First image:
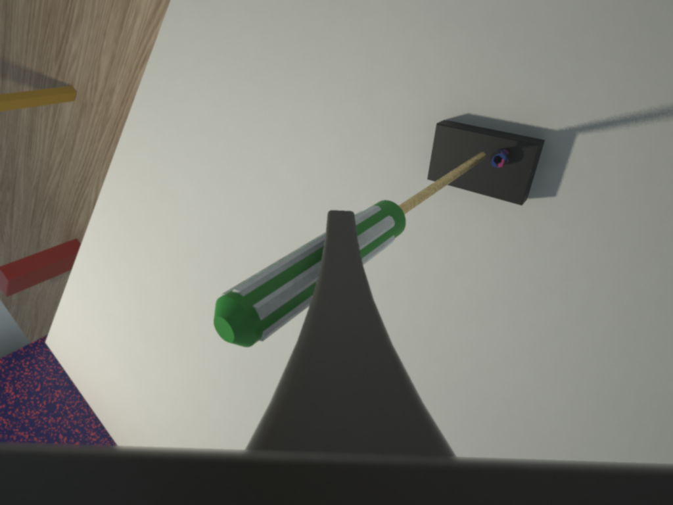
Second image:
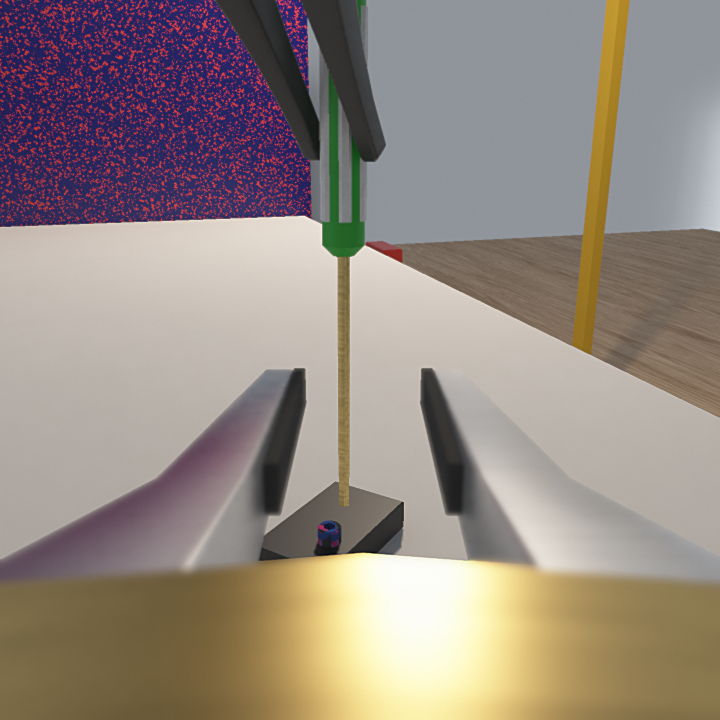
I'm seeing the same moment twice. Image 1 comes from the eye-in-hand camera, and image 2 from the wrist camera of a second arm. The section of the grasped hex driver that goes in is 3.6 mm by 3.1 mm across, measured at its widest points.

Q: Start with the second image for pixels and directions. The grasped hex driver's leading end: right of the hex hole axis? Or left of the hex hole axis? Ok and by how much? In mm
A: Right, 5 mm

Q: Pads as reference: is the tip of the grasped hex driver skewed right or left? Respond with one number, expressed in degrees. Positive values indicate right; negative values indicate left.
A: 0

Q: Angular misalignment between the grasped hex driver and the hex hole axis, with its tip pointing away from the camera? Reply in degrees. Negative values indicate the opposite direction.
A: -1

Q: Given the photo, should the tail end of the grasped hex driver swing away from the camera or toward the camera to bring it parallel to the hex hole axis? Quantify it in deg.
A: Toward, 1°

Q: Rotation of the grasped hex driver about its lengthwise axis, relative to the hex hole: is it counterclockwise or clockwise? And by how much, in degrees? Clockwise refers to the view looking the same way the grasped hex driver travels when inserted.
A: Hard to tell from this view: probably between 7° clockwise and 23° counterclockwise. I'd look again from closer, or from another side.

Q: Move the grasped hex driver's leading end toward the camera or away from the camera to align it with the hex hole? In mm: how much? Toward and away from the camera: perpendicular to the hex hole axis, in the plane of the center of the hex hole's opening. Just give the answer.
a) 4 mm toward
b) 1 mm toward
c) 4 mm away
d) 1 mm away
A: a

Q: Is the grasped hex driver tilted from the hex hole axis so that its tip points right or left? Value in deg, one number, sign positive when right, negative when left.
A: 0

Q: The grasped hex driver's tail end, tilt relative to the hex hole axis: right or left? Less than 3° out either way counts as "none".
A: none

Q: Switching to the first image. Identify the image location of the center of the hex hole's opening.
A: (497, 159)

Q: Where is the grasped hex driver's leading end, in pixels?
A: (482, 155)

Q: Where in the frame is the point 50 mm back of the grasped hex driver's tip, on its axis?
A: (433, 188)

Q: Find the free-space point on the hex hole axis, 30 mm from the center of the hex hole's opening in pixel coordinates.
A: (474, 177)

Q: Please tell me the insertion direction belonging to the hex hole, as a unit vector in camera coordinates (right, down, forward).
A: [0.57, -0.39, 0.72]

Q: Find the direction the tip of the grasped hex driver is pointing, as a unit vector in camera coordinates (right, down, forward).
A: [0.59, -0.39, 0.71]

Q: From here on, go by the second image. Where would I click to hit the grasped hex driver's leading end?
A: (344, 504)

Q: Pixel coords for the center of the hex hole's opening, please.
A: (329, 526)

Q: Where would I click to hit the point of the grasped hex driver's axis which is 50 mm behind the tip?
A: (343, 354)

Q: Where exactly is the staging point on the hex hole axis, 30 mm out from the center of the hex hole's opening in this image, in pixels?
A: (328, 439)

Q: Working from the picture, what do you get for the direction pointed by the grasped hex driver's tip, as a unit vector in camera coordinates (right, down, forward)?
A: [-0.01, 0.96, 0.29]

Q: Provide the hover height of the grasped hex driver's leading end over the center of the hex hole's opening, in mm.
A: 5 mm

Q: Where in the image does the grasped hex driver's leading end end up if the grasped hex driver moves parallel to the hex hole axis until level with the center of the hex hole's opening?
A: (344, 519)

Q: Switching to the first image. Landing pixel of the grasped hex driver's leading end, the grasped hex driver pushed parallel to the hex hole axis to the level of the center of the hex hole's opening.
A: (486, 152)
